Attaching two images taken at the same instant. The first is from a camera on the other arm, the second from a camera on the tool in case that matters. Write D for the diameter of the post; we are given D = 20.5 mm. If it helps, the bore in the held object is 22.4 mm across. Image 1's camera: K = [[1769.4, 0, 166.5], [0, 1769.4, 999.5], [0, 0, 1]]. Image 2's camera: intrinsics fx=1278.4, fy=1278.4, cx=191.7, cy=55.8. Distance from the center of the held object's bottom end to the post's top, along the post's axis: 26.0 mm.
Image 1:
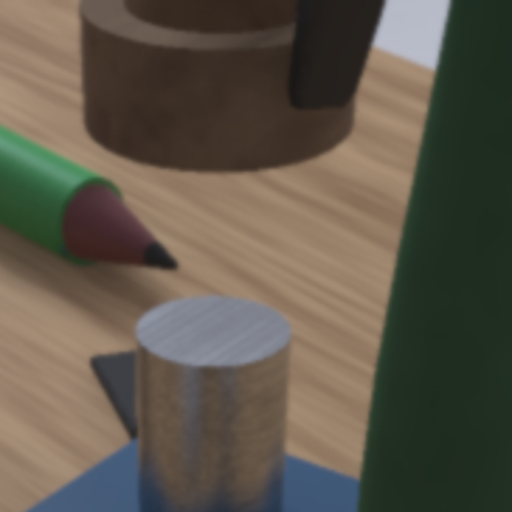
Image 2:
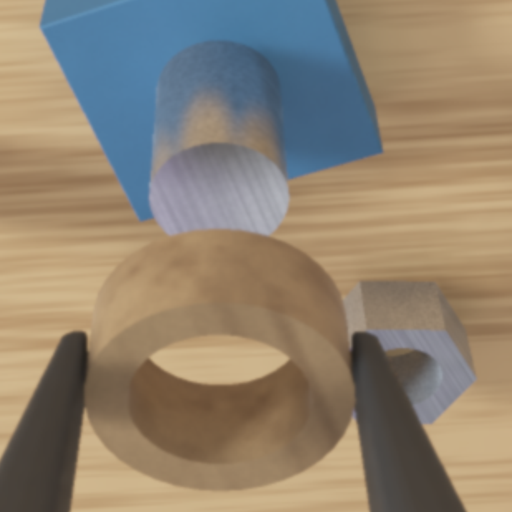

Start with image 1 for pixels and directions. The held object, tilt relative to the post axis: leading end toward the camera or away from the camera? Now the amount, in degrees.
0°
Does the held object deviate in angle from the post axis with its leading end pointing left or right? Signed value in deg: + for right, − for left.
0
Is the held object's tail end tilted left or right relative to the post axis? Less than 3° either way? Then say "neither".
neither
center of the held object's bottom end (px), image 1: [218, 121]
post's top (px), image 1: [213, 330]
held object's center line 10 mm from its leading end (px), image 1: [219, 31]
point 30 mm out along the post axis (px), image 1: [217, 86]
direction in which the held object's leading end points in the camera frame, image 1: [0.01, 0.70, 0.72]
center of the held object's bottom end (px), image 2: [219, 323]
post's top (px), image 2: [219, 198]
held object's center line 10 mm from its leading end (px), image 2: [219, 382]
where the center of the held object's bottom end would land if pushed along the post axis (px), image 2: [218, 197]
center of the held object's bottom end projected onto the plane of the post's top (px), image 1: [215, 329]
